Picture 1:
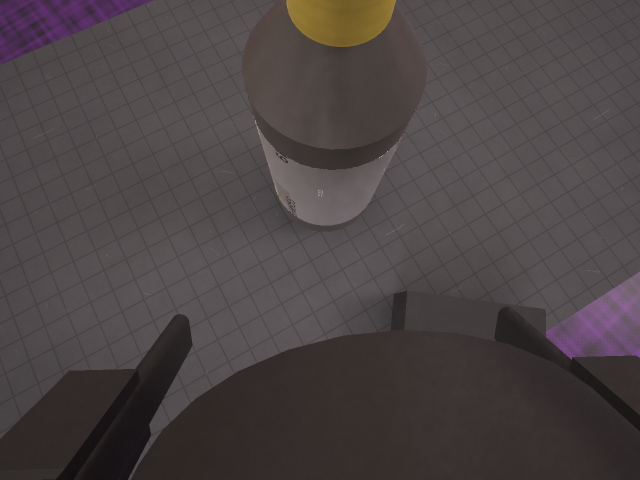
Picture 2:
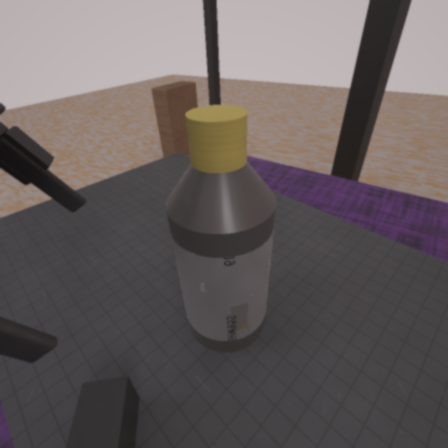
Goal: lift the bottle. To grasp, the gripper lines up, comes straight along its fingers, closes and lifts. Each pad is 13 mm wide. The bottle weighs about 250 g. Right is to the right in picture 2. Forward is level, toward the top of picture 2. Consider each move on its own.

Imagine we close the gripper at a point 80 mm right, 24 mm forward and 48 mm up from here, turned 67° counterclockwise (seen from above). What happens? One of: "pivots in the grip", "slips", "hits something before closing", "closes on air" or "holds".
holds

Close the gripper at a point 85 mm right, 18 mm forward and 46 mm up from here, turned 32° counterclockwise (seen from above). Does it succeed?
Yes

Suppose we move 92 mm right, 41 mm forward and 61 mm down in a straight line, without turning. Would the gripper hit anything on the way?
Yes

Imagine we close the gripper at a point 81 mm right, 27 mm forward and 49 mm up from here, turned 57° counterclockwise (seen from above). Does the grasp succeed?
Yes

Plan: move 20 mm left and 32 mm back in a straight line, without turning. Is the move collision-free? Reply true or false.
true

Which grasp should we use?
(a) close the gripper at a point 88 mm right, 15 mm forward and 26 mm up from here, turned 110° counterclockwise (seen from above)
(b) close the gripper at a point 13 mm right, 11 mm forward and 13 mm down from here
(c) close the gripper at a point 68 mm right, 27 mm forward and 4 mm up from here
(c)

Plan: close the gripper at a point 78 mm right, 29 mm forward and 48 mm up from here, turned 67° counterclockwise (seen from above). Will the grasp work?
Yes

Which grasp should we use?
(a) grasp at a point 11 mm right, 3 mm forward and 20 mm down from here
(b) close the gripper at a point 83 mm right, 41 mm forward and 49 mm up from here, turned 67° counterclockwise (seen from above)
(b)

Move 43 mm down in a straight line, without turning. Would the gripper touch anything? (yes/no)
no

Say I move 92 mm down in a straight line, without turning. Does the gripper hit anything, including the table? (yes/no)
yes
